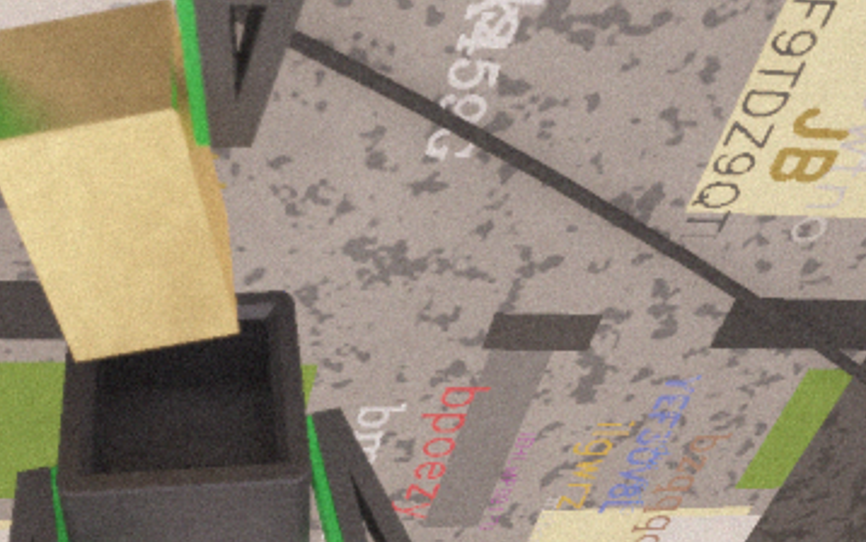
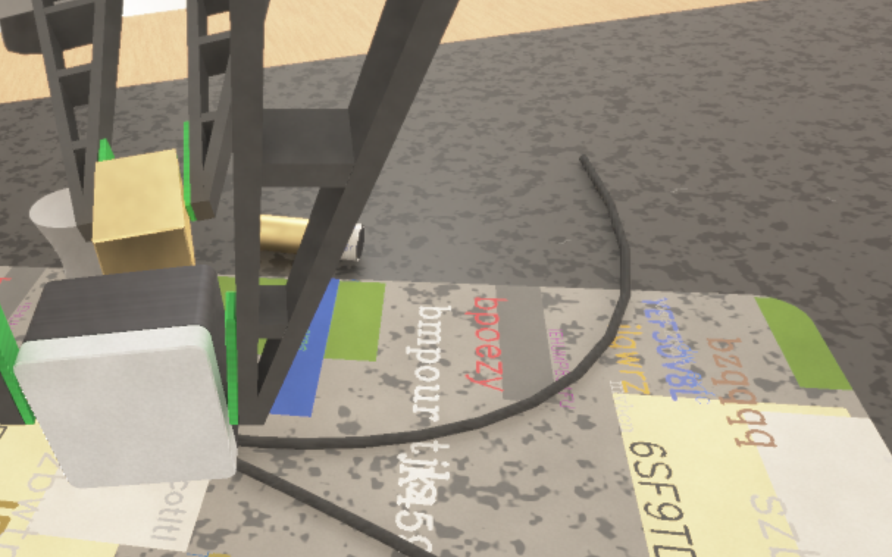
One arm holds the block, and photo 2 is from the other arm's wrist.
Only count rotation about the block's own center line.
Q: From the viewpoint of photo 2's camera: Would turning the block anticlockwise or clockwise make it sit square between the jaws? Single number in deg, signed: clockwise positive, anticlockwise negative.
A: -6.0
